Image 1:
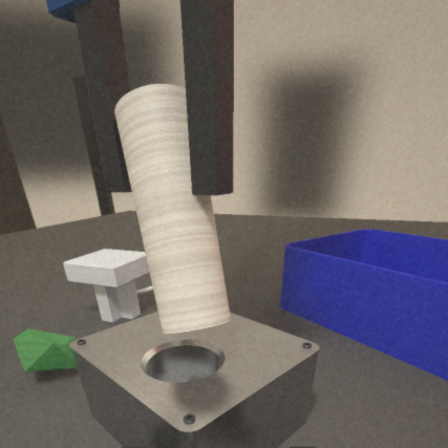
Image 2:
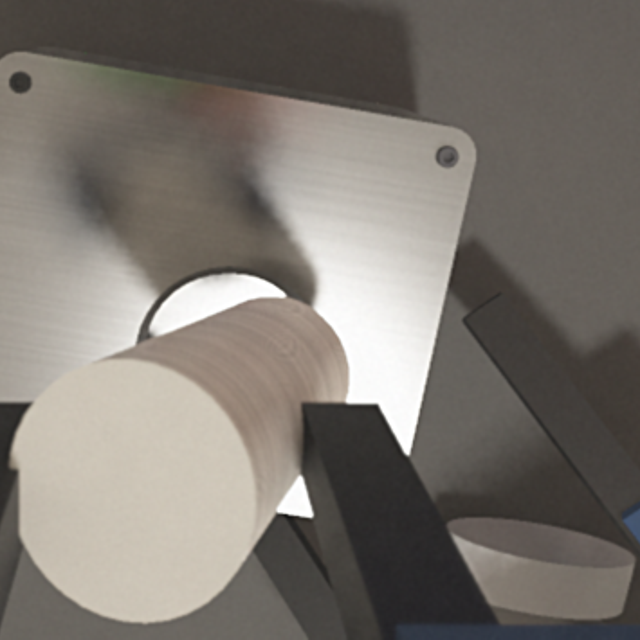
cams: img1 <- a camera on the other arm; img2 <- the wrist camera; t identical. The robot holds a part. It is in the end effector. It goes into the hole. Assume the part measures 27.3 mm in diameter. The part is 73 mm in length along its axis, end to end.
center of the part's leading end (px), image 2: [272, 373]
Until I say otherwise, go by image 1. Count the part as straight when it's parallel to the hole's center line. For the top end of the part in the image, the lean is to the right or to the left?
left
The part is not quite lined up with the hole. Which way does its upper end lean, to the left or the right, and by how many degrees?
To the left, 6°
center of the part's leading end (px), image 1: [197, 326]
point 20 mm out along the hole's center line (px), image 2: [235, 397]
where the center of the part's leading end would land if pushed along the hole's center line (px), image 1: [199, 360]
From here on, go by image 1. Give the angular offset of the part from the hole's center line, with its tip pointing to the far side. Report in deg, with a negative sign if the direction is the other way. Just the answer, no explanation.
-19
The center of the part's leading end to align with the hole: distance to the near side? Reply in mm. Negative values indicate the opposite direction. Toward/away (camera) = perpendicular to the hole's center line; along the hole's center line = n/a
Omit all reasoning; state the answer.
-2.5
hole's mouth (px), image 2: [228, 357]
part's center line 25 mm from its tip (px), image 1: [184, 260]
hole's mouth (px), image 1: [183, 358]
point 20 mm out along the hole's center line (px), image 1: [178, 314]
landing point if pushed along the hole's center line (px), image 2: [263, 344]
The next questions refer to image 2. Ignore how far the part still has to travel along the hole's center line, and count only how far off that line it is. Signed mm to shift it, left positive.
7.1 mm
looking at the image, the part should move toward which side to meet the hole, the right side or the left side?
the left side
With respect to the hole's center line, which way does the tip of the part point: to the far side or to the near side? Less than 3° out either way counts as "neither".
far side
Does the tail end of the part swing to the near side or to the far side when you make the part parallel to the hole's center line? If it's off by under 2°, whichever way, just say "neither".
far side
